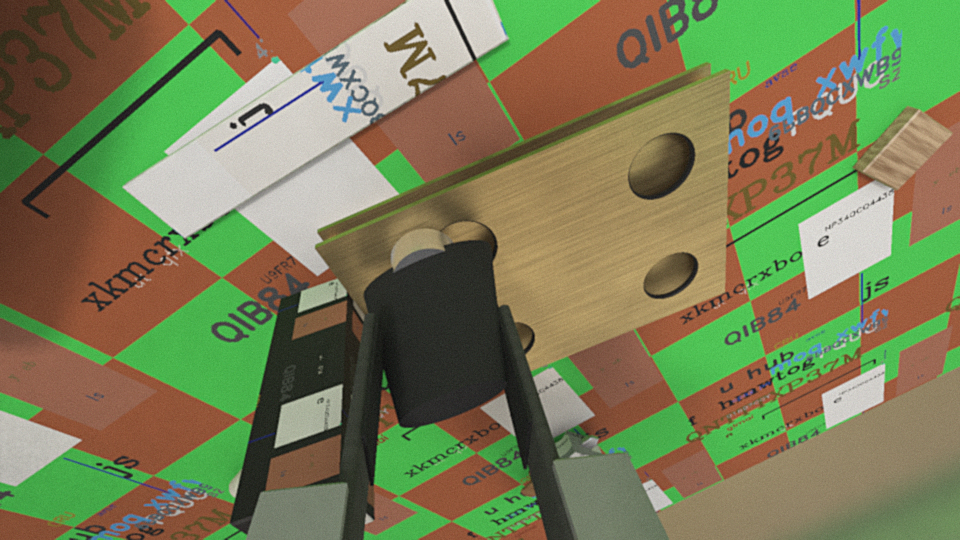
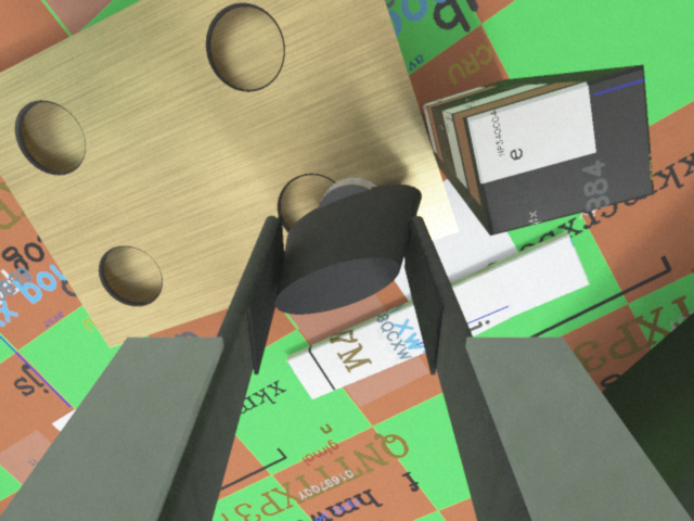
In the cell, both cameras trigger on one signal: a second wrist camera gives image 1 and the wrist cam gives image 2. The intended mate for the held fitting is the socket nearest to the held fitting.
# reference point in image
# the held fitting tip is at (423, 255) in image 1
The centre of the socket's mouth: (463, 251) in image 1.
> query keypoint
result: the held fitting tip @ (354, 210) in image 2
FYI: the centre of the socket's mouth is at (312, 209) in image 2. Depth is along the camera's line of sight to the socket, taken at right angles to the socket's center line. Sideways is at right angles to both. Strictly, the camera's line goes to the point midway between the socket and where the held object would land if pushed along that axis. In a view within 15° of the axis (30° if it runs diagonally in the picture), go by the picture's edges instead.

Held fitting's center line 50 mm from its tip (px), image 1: (445, 369)
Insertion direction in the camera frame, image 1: [-0.21, -0.59, 0.78]
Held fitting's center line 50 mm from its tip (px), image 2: (340, 267)
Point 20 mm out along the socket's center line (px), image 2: (302, 227)
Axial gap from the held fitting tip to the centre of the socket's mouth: 0 mm
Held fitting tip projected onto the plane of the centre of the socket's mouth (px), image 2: (354, 210)
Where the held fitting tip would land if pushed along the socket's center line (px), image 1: (423, 255)
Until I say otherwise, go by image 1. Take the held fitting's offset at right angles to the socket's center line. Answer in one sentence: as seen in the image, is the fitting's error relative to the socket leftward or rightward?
Its error is leftward.
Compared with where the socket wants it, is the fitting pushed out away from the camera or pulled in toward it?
Pulled in
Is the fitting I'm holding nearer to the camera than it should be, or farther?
It's nearer than it should be.
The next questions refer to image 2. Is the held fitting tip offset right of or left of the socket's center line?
Right
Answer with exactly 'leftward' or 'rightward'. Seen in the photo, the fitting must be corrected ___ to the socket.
leftward
